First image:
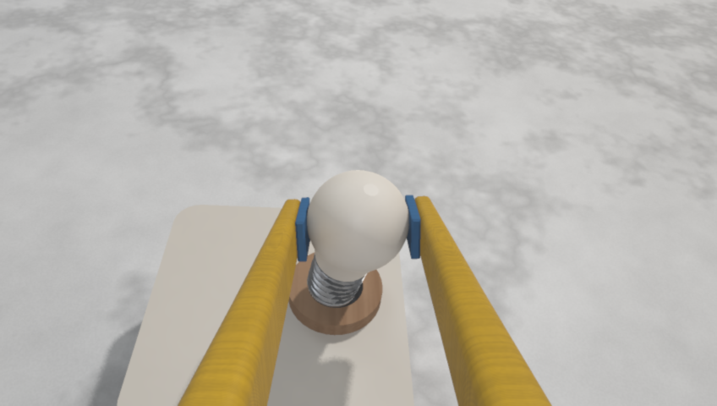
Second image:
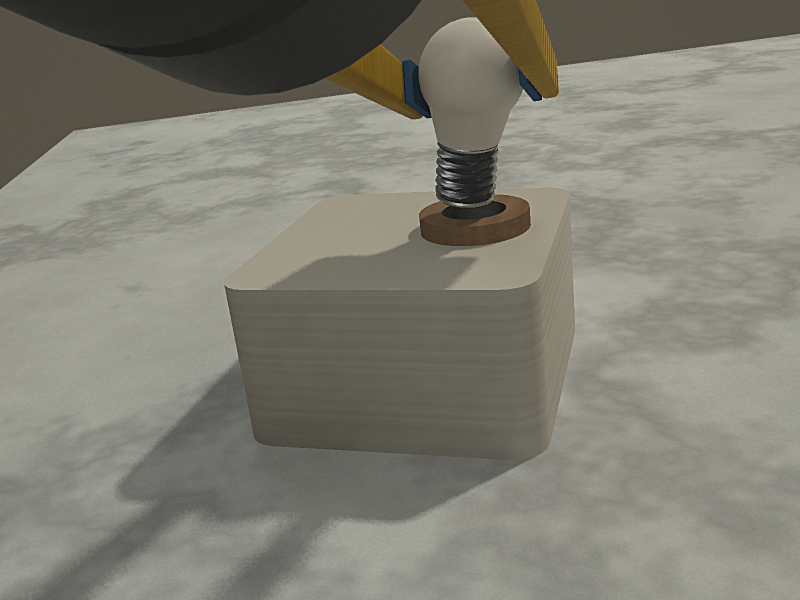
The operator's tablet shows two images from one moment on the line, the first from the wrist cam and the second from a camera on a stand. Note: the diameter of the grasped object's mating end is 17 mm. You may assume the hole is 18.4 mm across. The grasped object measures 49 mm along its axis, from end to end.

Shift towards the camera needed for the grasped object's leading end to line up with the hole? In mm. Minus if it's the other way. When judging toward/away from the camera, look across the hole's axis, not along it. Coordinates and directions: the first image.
-3.8

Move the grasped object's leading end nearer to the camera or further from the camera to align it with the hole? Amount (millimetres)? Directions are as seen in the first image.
3.8 mm further

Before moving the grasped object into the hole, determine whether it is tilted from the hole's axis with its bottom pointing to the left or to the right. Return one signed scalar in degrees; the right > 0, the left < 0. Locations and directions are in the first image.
-9.6

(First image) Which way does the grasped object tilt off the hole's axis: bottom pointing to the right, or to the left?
left

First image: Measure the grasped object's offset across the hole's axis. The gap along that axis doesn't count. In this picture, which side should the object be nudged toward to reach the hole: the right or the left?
It should be nudged toward the right.

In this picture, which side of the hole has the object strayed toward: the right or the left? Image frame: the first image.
It has strayed toward the left.

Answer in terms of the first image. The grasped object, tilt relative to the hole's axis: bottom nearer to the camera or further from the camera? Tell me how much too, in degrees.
6.9° further

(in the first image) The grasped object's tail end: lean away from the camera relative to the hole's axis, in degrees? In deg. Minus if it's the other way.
-6.9
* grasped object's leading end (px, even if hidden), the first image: (331, 284)
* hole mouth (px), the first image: (335, 284)
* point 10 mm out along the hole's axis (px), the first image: (337, 265)
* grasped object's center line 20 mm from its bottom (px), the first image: (345, 250)
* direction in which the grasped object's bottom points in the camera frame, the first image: [-0.24, 0.60, 0.76]
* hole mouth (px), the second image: (473, 209)
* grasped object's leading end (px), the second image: (464, 196)
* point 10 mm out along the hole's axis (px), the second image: (471, 175)
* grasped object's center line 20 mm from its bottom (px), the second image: (468, 128)
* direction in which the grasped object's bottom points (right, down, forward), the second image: [-0.01, 0.86, 0.51]
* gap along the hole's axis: 5.0 mm
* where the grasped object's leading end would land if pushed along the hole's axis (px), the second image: (466, 213)
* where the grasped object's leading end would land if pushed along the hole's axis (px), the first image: (331, 293)

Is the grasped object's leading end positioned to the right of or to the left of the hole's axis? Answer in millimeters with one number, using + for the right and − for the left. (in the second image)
-2.2
